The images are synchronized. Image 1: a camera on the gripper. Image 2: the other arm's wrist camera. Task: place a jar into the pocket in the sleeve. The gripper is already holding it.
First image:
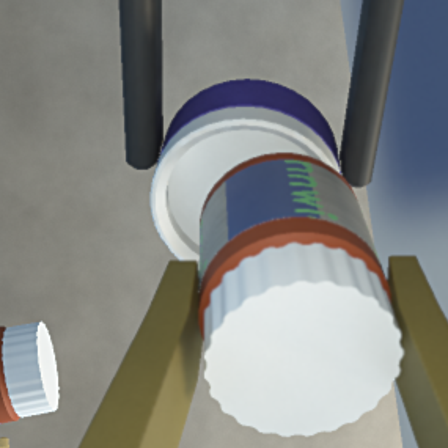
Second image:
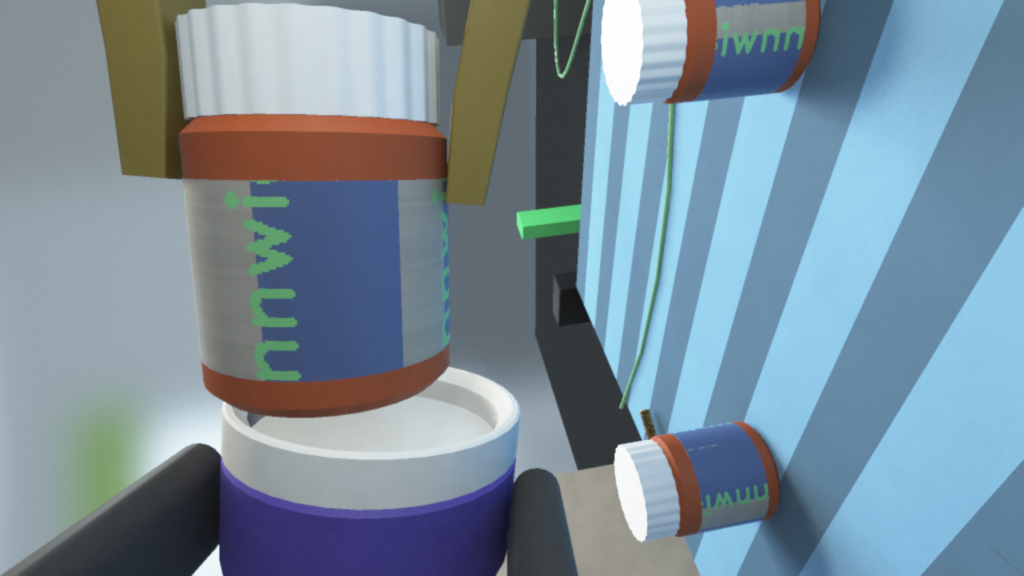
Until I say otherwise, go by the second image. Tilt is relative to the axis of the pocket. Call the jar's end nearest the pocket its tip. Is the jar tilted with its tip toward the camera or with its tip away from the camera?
It's tilted 2.3° with its tip away from the camera.

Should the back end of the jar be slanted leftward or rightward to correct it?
It should be slanted rightward.

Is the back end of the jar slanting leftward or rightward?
It slants leftward.

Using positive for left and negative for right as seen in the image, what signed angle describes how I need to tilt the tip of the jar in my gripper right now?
5.3°

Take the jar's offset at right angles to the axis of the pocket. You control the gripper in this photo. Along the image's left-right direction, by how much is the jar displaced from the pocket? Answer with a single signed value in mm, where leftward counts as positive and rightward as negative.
+7.0 mm

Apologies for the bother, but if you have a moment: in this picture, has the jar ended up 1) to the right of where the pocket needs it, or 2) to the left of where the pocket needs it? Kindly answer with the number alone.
2

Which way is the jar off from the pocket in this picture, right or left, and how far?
Left, 7.0 mm

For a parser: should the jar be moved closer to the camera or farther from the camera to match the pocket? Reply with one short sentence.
It should be moved closer to the camera.

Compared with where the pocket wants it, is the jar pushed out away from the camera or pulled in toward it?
Pushed out

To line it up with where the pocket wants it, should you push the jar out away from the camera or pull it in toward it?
Pull in
